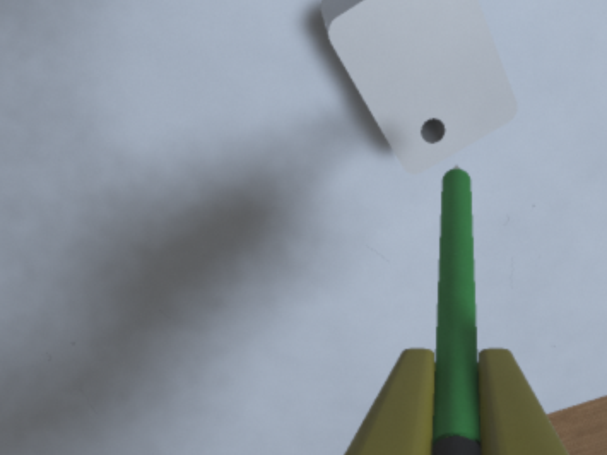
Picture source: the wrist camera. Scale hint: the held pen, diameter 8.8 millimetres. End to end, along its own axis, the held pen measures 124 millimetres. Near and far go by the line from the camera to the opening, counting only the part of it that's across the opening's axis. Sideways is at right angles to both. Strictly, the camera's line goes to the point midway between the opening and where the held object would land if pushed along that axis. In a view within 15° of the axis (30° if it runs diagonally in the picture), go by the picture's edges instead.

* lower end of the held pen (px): (456, 166)
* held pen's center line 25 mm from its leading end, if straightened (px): (477, 204)
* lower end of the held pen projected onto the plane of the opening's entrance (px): (425, 109)
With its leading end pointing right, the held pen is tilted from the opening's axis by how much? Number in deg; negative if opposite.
12
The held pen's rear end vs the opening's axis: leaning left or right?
left
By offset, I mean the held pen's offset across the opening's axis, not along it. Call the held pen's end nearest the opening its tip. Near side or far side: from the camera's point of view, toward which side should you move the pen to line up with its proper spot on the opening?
Far side
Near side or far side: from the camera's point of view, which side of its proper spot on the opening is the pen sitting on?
Near side
